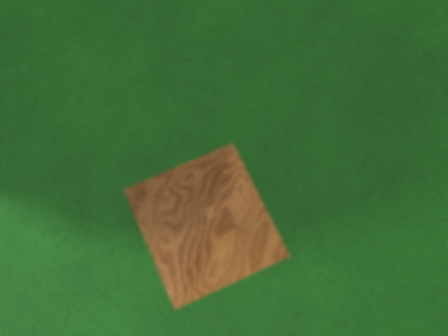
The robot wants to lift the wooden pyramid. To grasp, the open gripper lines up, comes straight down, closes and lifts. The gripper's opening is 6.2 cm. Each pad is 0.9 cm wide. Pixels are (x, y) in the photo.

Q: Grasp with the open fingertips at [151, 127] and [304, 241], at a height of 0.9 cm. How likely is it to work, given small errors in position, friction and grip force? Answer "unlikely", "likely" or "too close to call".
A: unlikely
